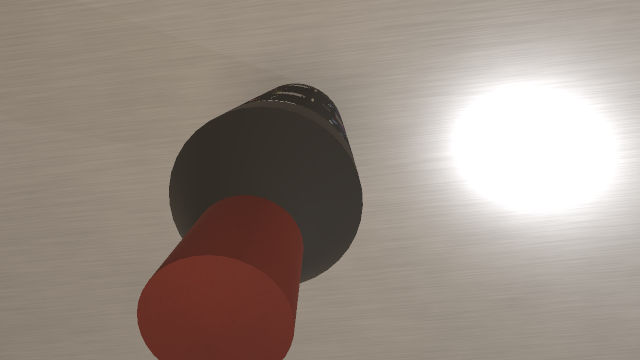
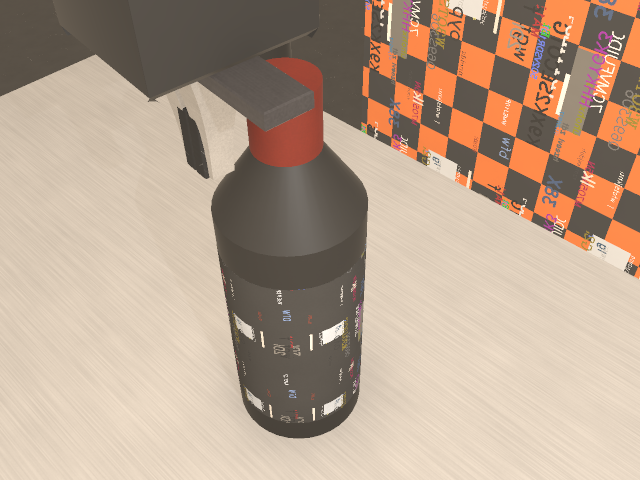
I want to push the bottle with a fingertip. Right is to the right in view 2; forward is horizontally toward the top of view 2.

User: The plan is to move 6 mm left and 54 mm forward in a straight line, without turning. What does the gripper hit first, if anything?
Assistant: Nothing
